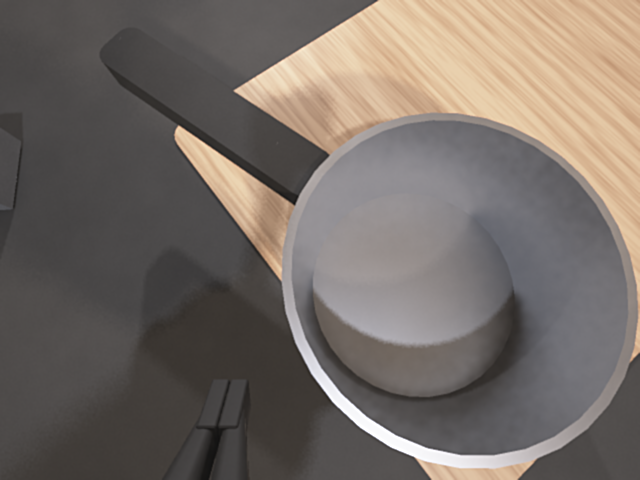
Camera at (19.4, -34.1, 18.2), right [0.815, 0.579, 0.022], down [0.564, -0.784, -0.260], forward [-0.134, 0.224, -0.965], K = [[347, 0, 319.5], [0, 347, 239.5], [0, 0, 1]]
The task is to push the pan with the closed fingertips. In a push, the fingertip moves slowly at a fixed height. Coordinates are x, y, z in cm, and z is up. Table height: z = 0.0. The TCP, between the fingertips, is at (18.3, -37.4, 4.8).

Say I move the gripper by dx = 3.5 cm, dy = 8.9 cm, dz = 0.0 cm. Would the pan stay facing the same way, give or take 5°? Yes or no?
Yes

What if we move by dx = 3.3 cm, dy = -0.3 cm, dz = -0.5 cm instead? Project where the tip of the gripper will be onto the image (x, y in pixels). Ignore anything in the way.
(302, 456)

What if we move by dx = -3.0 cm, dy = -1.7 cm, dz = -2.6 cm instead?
(164, 375)
